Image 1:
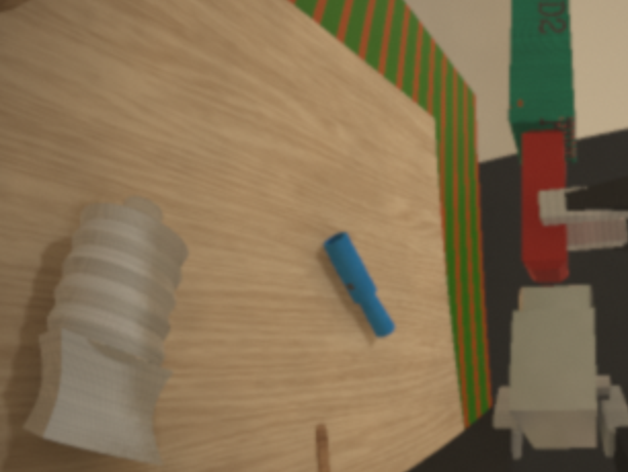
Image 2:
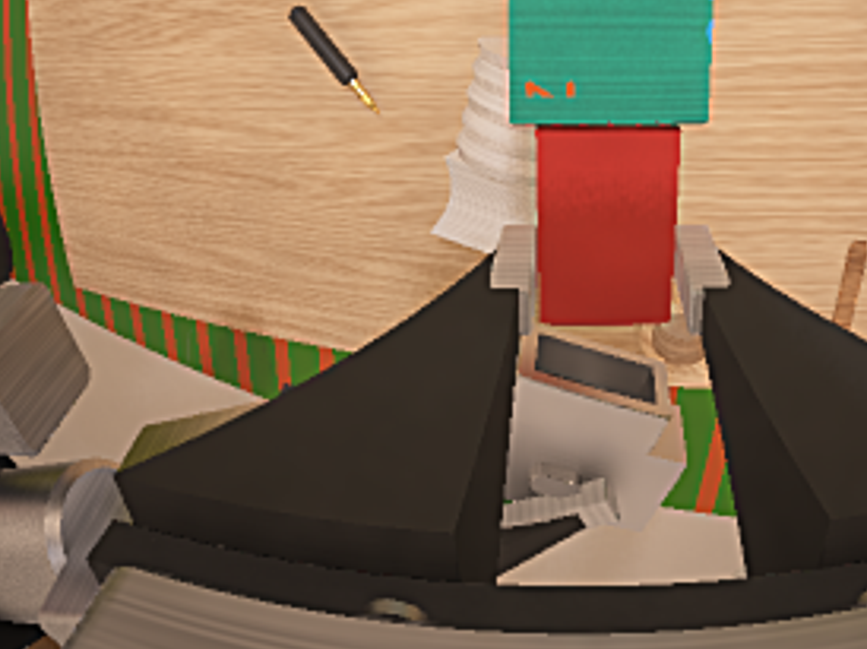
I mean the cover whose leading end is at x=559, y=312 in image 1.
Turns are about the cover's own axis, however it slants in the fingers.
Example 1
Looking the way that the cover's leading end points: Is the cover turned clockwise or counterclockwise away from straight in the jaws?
counterclockwise
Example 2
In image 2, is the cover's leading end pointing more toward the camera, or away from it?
toward
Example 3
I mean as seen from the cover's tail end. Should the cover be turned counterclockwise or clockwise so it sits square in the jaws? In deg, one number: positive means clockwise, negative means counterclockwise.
+5.7
